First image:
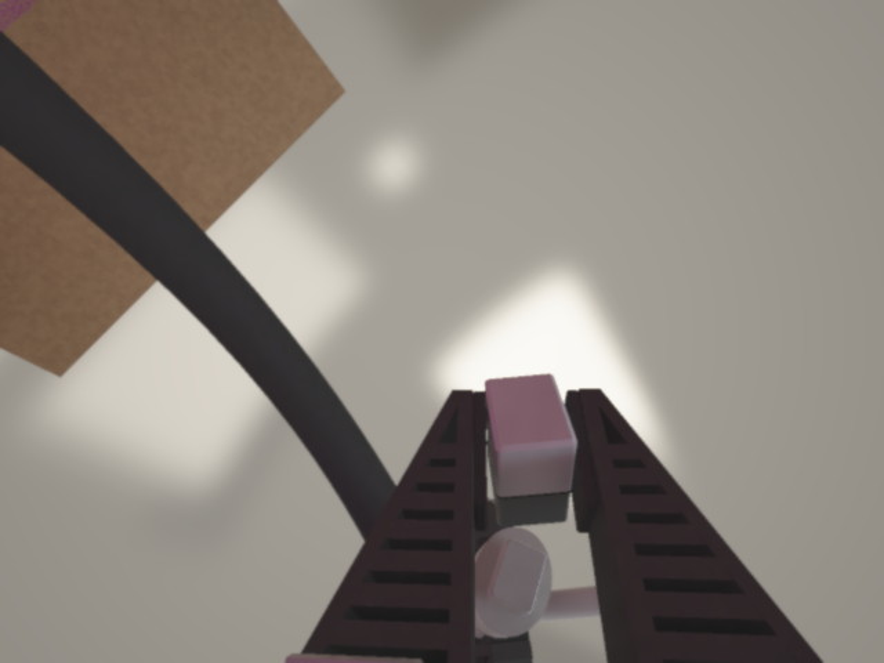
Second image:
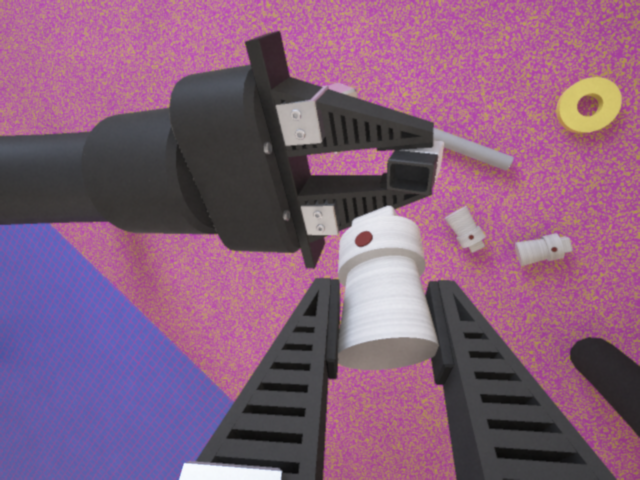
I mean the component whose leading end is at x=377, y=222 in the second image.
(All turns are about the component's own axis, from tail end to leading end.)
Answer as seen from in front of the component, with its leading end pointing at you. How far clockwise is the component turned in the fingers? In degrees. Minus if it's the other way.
28
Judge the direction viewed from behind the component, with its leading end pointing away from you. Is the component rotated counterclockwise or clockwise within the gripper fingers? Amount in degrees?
counterclockwise, 28°
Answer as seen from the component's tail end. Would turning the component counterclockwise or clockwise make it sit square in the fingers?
clockwise
